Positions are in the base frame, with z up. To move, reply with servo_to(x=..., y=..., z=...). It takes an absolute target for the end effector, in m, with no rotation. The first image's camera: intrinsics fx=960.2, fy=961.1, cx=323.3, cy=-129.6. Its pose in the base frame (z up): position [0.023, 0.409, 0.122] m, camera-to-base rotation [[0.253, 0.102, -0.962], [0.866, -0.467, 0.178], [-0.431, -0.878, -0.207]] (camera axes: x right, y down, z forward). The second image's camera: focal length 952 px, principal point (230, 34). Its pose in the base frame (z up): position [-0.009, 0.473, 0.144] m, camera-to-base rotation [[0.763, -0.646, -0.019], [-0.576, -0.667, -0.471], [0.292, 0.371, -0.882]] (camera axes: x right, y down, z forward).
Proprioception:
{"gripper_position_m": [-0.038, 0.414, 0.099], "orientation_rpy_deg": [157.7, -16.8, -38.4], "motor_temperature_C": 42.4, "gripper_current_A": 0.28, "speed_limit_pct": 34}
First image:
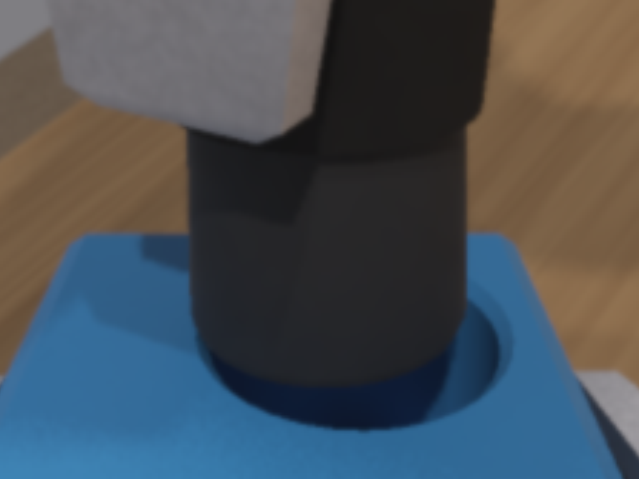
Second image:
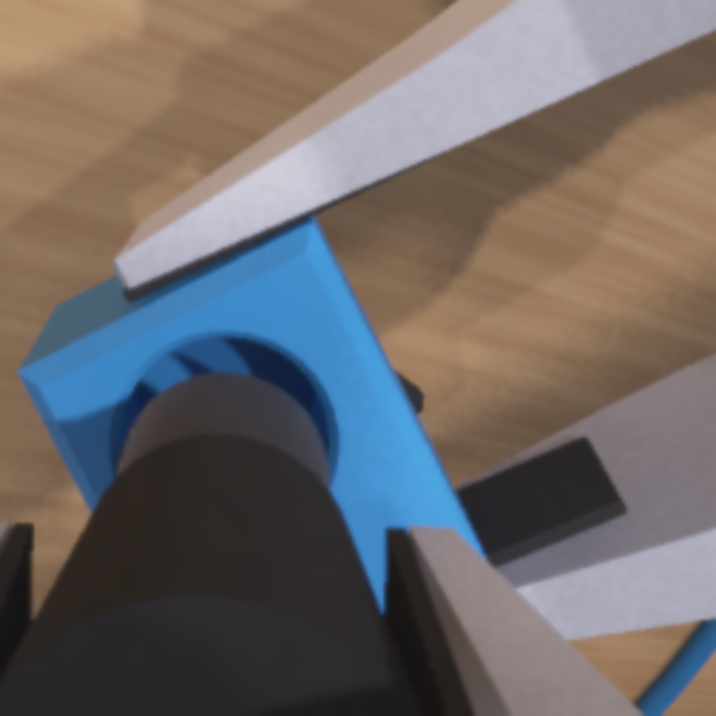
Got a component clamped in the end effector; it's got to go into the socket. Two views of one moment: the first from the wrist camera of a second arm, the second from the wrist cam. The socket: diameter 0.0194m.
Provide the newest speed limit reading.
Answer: 34%
